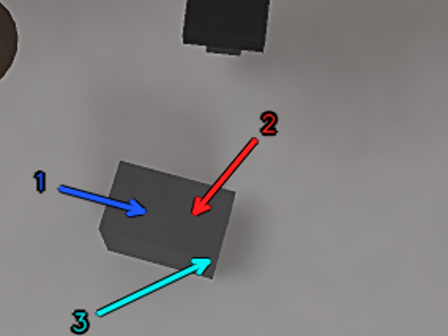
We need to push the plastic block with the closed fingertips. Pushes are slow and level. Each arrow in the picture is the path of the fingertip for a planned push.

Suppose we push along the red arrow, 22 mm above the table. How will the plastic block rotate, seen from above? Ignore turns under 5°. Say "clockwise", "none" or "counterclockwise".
clockwise
